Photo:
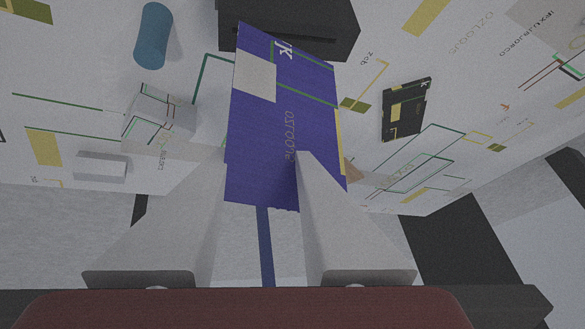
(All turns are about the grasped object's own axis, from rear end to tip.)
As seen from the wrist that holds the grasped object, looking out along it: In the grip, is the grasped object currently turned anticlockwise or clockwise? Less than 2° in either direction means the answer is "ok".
clockwise

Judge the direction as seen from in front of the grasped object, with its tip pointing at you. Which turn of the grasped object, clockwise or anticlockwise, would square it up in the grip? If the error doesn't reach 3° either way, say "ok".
clockwise

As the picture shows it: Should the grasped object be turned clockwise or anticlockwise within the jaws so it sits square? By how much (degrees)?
24.5° anticlockwise
